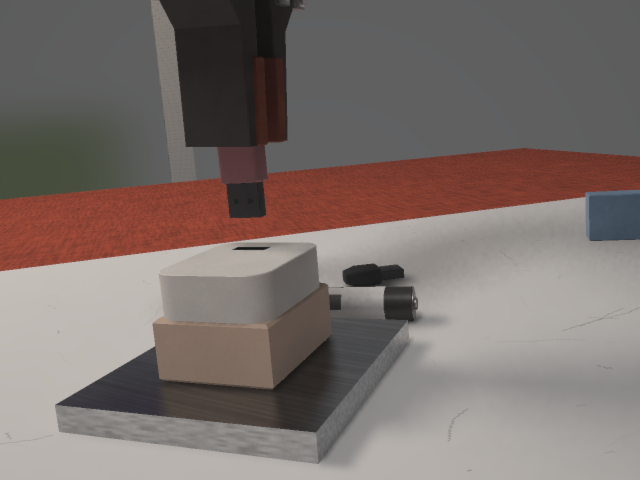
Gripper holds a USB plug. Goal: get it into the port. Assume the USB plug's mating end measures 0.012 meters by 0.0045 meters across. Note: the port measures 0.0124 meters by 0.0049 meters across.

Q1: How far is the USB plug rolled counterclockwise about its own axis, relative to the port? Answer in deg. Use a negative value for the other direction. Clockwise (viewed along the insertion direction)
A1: 0
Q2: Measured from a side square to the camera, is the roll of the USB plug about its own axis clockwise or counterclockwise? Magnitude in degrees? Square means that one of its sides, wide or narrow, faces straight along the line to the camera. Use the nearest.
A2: clockwise, 28°
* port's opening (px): (251,248)
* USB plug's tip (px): (248,216)
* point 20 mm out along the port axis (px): (245,190)
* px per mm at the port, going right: 2.9
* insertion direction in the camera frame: [0.08, 0.98, 0.18]
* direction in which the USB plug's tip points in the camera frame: [0.08, 0.98, 0.19]
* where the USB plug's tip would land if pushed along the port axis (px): (251,248)
